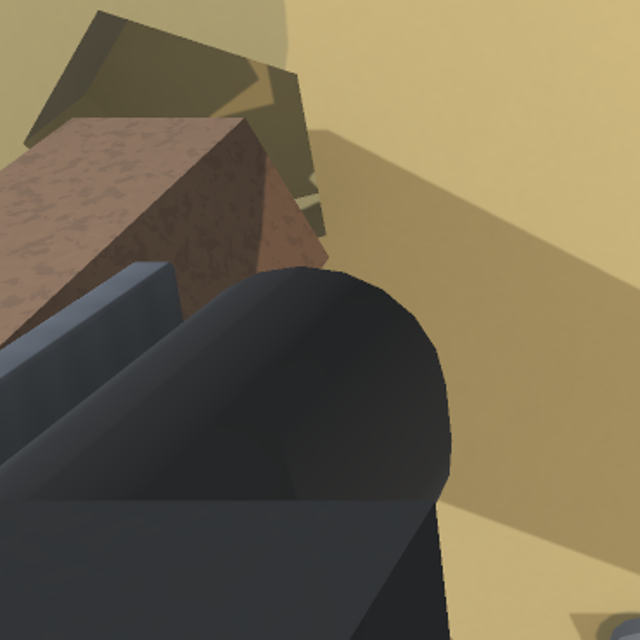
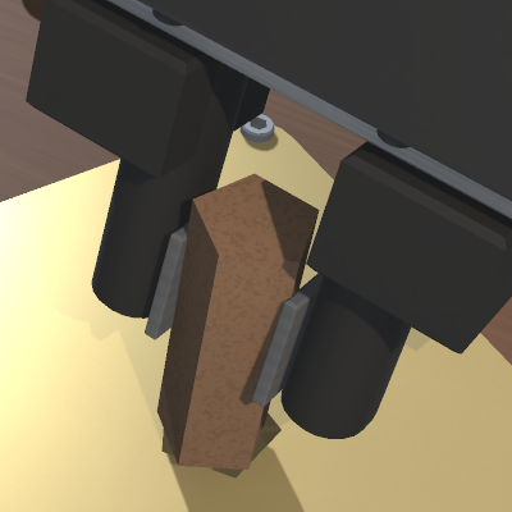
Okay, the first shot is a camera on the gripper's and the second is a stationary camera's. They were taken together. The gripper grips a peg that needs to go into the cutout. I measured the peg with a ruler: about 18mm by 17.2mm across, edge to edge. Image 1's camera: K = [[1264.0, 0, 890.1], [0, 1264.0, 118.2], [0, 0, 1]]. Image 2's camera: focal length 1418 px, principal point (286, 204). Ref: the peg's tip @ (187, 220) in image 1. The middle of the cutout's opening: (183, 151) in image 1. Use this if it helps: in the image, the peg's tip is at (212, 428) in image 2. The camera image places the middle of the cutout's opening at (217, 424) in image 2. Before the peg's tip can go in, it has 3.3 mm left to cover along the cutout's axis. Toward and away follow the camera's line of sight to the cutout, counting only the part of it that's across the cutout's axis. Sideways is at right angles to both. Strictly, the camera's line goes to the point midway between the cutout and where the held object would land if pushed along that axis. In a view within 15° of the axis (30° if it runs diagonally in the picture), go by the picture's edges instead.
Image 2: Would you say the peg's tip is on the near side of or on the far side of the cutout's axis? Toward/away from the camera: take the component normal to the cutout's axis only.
near side
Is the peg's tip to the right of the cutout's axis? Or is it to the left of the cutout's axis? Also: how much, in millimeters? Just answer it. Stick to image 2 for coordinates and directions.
left, 1 mm
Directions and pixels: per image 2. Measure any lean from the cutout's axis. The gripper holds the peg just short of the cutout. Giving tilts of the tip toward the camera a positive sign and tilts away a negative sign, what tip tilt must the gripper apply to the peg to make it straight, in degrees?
-2°
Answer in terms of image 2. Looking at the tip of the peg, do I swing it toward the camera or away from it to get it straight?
Away
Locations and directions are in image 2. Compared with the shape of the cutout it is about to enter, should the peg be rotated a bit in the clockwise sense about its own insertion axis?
Yes
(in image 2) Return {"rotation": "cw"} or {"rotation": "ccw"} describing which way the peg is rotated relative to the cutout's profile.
{"rotation": "ccw"}
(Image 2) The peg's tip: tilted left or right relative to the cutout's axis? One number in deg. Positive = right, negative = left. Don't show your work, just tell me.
-1
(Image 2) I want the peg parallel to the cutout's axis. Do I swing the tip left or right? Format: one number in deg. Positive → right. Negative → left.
1
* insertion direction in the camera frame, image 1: [0.00, -0.46, 0.89]
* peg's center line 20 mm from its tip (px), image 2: (229, 347)
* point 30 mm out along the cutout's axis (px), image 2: (239, 305)
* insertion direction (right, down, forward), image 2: [-0.14, 0.70, 0.70]
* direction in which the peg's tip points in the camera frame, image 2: [-0.17, 0.72, 0.67]
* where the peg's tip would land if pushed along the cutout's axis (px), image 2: (210, 440)
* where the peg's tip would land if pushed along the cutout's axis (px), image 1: (210, 194)
